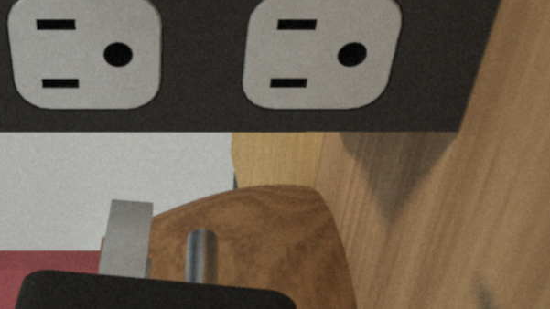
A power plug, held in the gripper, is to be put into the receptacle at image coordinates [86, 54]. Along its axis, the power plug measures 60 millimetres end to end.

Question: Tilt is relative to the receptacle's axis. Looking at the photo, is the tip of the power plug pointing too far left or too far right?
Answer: It's pointing too far right.
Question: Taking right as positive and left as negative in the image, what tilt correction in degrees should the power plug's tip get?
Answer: -6°
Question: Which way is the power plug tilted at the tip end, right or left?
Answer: Right
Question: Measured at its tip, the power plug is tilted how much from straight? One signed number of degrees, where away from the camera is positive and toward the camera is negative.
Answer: -3°
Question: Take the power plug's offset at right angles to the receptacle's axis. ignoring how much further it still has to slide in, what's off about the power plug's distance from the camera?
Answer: it's too far
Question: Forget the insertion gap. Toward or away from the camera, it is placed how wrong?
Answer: Too far away from the camera
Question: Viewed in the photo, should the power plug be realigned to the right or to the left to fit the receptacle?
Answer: Left
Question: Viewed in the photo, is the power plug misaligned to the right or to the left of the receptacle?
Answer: Right
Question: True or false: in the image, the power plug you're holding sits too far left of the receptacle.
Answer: False
